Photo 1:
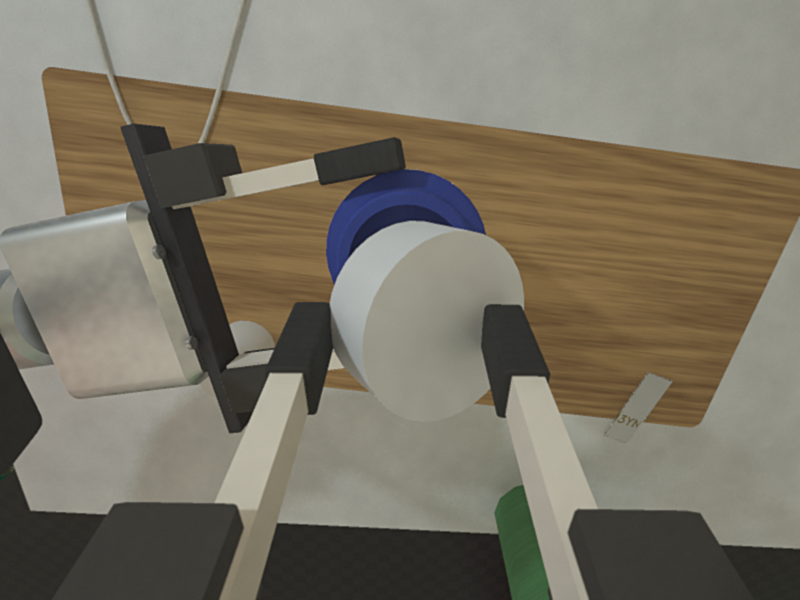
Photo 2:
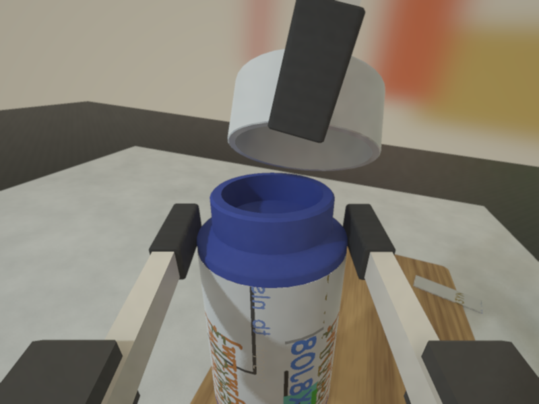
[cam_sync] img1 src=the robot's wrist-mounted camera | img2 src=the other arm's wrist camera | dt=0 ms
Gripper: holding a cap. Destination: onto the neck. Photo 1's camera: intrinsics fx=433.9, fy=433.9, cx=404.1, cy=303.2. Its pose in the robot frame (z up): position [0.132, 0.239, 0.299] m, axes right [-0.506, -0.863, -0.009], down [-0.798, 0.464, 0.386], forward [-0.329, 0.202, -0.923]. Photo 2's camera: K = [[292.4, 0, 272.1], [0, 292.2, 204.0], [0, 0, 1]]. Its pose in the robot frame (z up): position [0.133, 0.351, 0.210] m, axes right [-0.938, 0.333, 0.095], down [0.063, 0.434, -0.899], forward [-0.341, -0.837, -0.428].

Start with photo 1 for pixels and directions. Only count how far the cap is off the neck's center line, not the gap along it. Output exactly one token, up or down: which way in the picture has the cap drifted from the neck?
down

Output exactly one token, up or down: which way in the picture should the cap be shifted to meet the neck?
up

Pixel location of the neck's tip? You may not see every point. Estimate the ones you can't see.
(406, 263)

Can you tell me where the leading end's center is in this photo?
(409, 308)

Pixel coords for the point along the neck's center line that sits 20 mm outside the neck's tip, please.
(405, 279)

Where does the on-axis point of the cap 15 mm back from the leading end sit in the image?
(439, 324)

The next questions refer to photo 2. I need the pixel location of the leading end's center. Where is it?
(301, 152)

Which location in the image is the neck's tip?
(272, 191)

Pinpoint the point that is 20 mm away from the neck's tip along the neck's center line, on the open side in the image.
(272, 135)

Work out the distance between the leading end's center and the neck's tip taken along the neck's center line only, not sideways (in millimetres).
15

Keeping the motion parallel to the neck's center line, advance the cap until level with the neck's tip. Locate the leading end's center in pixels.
(300, 192)

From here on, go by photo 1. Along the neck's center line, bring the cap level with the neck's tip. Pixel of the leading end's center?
(409, 294)

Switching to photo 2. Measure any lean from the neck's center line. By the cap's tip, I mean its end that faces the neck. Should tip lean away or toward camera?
away

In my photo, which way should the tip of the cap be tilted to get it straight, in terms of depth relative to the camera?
Away from the camera

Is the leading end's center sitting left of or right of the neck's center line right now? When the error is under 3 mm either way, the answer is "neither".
Right

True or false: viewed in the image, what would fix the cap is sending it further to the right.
False
